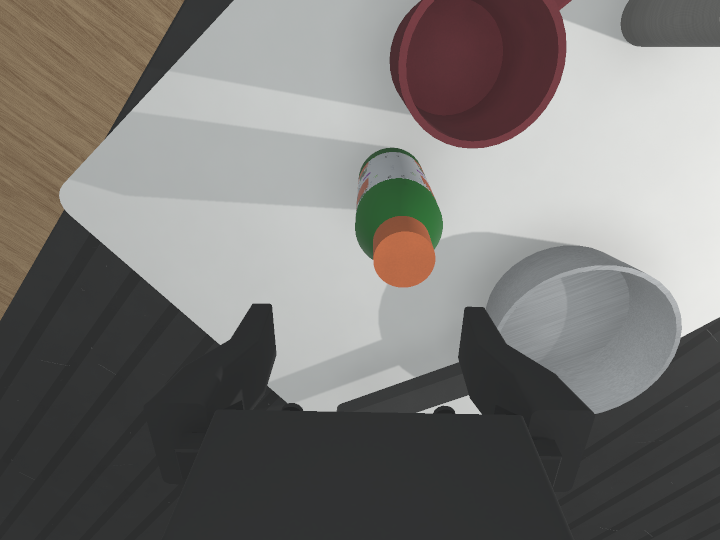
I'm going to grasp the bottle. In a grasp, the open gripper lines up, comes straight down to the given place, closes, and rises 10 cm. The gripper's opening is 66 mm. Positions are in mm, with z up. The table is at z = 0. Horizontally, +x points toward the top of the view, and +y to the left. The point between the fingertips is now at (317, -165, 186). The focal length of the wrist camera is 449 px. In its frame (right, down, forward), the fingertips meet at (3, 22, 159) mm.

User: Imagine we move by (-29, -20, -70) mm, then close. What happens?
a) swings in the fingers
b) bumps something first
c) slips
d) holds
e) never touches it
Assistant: e

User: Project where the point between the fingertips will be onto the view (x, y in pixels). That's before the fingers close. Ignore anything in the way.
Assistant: (406, 303)

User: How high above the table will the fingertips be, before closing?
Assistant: 116 mm

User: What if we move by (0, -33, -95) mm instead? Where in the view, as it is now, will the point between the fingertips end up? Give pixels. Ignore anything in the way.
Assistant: (428, 232)

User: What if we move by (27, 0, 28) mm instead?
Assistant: (368, 308)

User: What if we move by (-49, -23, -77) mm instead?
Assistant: (407, 327)

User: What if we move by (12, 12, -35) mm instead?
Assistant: (339, 258)

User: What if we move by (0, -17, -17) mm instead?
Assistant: (412, 308)

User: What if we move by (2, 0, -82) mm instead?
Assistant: (367, 239)

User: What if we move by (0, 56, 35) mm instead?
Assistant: (171, 400)

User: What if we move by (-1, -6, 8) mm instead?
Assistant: (384, 347)
